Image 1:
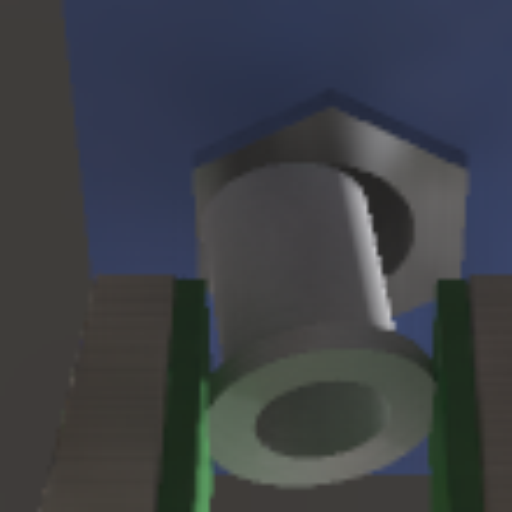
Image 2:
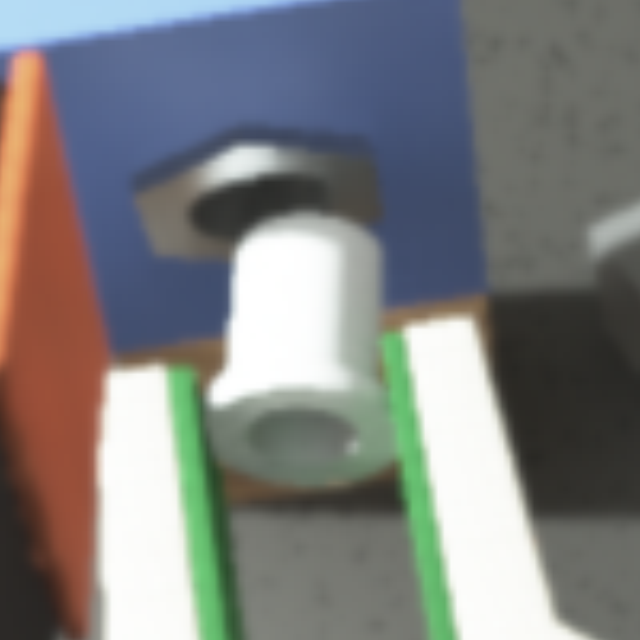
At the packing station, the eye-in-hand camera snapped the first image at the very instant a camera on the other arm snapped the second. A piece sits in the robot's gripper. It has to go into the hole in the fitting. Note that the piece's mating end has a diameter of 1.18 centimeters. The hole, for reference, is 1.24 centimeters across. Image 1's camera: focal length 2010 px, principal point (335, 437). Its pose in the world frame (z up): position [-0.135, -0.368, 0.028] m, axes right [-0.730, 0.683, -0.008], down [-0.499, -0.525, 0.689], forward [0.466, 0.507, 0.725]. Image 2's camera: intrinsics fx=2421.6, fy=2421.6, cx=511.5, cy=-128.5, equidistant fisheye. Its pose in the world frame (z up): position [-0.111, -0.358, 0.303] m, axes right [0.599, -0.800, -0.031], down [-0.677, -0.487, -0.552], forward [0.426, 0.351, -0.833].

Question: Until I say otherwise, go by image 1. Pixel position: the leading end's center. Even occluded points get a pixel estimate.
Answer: (284, 218)
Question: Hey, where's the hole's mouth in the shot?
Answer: (330, 231)
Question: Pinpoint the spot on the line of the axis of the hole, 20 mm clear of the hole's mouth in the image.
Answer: (330, 428)
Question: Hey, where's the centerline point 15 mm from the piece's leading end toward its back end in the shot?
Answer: (316, 391)
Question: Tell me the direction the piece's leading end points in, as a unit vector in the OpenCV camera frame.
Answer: [-0.16, -0.83, 0.54]
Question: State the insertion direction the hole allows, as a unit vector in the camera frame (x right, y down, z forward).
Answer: [0.00, -0.72, 0.69]
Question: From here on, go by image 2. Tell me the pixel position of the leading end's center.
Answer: (311, 256)
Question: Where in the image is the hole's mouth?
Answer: (261, 208)
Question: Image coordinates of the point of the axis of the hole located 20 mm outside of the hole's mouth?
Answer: (294, 433)
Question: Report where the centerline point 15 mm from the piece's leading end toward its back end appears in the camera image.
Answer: (303, 411)
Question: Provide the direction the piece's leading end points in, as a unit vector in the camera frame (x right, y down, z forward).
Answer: [-0.01, -0.72, 0.69]
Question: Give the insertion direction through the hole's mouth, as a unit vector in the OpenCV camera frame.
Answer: [-0.17, -0.82, 0.55]
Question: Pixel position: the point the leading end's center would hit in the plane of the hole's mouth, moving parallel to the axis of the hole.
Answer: (306, 222)
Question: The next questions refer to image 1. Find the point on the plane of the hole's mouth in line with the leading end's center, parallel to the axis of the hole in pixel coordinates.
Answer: (285, 189)
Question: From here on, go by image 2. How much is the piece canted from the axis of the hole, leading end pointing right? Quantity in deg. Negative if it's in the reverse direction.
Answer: 10
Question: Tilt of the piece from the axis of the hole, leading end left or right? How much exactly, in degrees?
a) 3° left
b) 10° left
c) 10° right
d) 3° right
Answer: c
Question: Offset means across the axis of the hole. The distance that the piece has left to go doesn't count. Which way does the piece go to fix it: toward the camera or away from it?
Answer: Toward the camera, 3.7 mm.
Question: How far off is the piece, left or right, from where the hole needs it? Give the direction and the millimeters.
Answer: 3.5 mm right
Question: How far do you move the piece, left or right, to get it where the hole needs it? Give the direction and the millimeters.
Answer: 3.5 mm left
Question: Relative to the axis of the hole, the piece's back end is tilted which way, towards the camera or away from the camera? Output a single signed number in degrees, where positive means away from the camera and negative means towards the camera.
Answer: -10
